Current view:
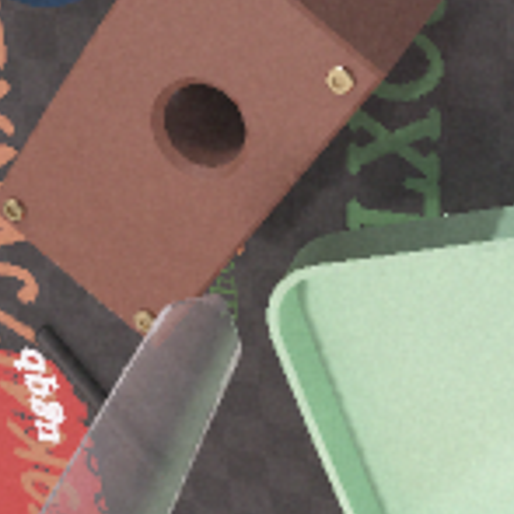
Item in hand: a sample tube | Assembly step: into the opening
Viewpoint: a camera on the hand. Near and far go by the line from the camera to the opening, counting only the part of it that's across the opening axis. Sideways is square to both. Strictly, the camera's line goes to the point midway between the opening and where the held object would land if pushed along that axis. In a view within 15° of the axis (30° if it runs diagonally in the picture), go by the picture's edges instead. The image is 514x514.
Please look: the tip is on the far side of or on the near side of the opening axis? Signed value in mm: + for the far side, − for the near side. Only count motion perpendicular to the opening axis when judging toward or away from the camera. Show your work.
Tip at [216, 303], opening at [200, 129]
Gap along the axis ≈ 10.7 mm
Pushed straight in, it lands at [237, 274]
Its miss has a component of 86.4 px to the far side
Scale that way ≈ 4.34 px/mm
Offset = 86.4 / 4.34 = 19.9 mm
Answer: +19.9

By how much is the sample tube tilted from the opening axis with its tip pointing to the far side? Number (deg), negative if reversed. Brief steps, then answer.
If it were straight, the sample tube would be seen about 40° from end-on
It's seen about 31° from end-on
Its back end leans 40 - 31 = 9° to the near side, so its tip points to the far side
Answer: +9

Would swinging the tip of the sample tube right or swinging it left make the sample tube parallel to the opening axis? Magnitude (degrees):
3° right

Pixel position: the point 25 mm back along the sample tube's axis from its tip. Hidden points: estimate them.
[180, 371]

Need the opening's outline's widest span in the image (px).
91

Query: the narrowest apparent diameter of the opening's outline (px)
75
